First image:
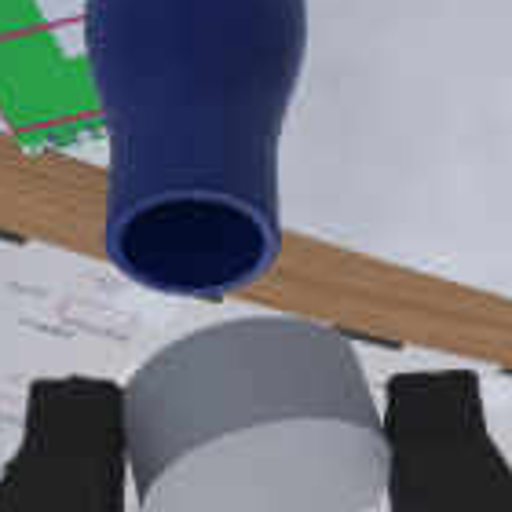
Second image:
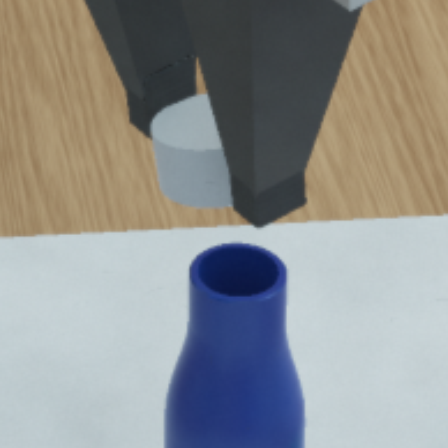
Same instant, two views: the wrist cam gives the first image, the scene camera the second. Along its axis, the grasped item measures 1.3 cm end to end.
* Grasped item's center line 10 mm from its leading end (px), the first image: (261, 466)
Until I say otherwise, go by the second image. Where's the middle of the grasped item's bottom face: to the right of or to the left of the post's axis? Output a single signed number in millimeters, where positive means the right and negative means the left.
-3.6
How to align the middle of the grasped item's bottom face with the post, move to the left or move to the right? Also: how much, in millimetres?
Right, 3.6 mm
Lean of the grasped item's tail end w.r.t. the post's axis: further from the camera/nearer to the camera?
Further
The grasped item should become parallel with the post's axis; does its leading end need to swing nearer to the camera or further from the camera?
Further
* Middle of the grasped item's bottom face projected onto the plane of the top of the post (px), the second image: (220, 259)
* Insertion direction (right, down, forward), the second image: [0.05, 0.85, 0.53]
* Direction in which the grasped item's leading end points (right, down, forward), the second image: [0.17, 0.91, 0.37]
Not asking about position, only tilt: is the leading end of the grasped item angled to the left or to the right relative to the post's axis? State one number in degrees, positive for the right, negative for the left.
8
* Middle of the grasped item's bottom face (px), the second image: (222, 178)
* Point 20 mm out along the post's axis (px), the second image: (240, 193)
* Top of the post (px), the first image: (192, 245)
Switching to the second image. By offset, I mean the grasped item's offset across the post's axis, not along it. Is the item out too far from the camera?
Yes
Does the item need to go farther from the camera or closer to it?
Closer to the camera, by 3.8 mm.
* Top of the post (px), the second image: (238, 271)
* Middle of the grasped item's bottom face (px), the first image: (240, 390)
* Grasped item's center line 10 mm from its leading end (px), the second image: (216, 134)
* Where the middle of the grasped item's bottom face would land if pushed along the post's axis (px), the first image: (237, 241)
